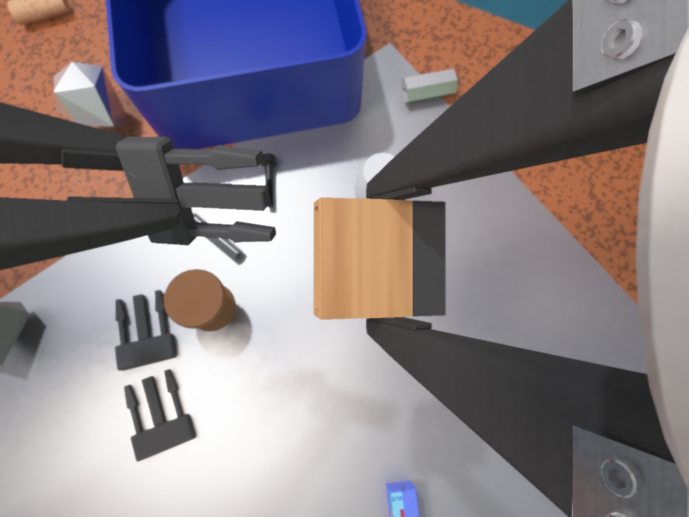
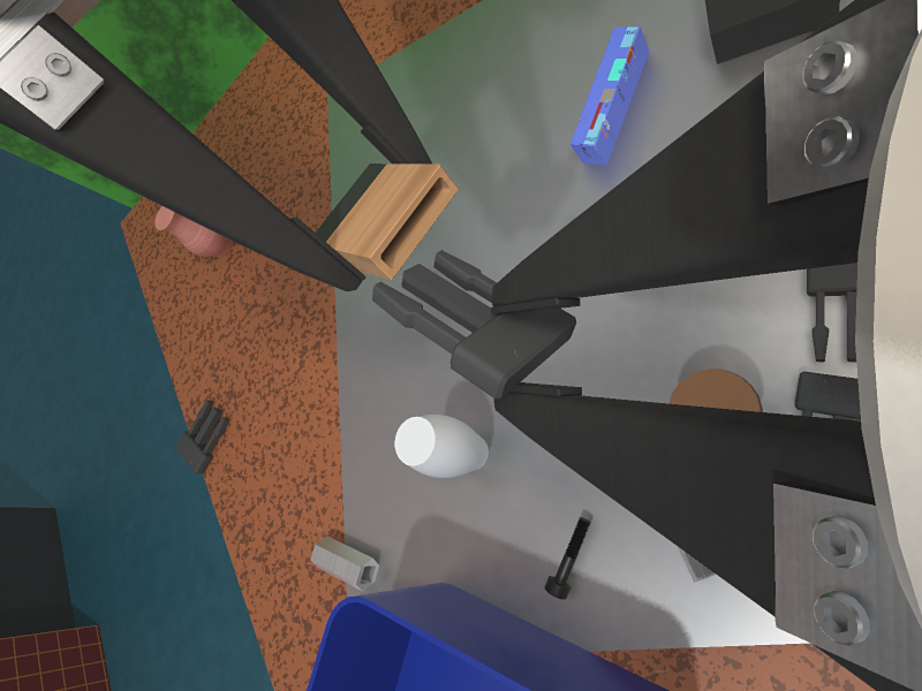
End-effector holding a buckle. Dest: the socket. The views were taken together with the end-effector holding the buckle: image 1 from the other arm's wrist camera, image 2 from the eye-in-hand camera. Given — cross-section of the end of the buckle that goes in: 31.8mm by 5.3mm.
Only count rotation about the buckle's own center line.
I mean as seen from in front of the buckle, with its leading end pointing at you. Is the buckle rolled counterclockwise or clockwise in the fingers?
Clockwise

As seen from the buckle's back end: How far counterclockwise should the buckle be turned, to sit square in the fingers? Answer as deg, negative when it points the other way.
-30

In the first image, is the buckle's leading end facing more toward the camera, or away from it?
Toward

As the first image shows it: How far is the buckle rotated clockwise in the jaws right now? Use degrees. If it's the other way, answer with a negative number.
30
